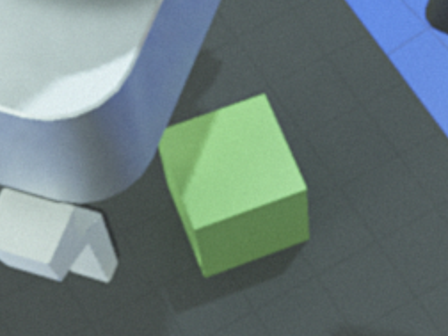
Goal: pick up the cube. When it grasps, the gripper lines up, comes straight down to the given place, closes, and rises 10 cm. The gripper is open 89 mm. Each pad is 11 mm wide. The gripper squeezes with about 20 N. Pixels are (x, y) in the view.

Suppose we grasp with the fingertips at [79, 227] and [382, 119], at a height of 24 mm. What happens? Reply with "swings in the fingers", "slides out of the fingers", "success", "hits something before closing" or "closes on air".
success
